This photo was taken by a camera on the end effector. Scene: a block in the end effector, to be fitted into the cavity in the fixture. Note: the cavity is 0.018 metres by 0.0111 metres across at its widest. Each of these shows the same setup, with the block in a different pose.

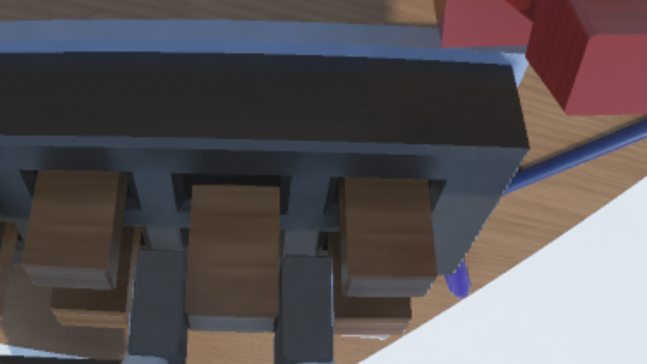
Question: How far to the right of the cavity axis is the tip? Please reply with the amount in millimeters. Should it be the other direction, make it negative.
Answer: 0.9
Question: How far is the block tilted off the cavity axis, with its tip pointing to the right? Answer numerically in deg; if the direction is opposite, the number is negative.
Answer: 0
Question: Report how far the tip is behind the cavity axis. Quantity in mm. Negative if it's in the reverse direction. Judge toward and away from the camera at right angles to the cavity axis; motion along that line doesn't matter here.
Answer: -0.2
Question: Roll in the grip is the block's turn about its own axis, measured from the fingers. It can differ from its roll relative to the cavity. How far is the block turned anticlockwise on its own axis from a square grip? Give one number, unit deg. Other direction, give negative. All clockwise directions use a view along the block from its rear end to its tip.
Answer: 2
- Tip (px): [236, 195]
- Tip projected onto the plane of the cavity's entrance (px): [236, 194]

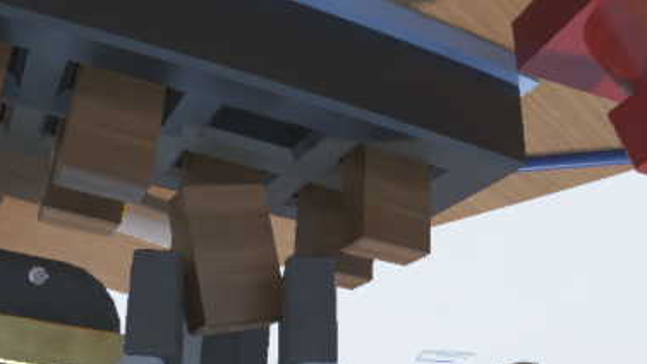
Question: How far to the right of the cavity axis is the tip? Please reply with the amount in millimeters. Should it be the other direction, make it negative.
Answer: -7.6
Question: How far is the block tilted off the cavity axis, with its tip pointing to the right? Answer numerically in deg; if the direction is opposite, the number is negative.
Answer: -16
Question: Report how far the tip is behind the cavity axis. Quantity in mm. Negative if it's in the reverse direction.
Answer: -1.9
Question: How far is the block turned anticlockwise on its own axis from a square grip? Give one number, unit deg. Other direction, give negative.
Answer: -23
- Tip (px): [214, 190]
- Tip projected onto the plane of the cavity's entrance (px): [221, 126]
